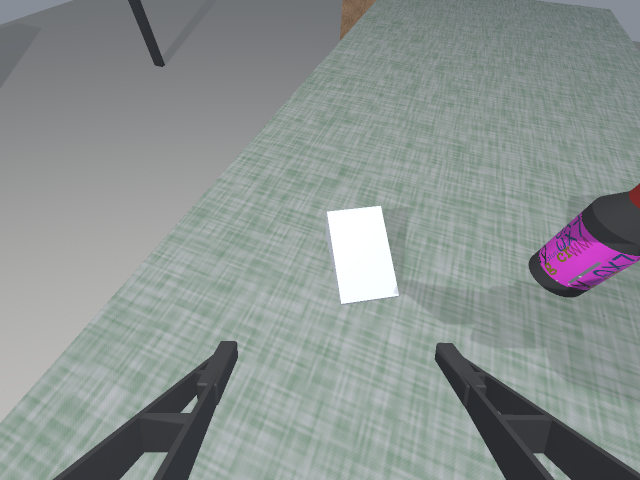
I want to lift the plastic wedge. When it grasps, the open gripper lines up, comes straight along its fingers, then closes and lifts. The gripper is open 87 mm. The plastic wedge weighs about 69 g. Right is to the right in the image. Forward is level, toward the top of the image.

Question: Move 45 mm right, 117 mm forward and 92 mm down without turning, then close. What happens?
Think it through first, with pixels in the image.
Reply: Open fingertips: (327, 249) and (419, 250)
Their height above the table: 9 mm
Way in: clear.
The fingers overlap it by 17 mm from their tips.
Width at the pads: 53 mm
Once gripped, the pads press on it about 10° from head-on.
Weight: about 69 g
Center of mass: (358, 246)
The pads can hold that.
Answer: It's held firmly, and lifts cleanly.
